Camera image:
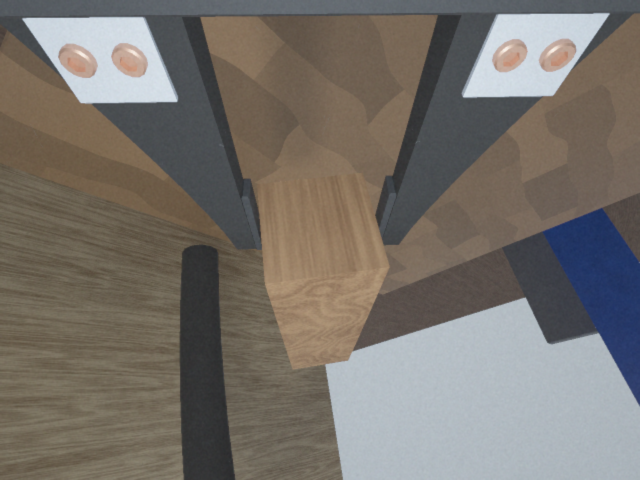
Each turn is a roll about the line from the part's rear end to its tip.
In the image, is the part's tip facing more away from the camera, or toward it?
away
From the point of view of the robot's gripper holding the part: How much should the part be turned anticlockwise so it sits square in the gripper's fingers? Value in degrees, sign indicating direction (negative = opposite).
-6.5
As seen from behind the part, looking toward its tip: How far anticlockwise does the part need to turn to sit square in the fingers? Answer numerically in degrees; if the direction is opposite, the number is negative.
-6.5
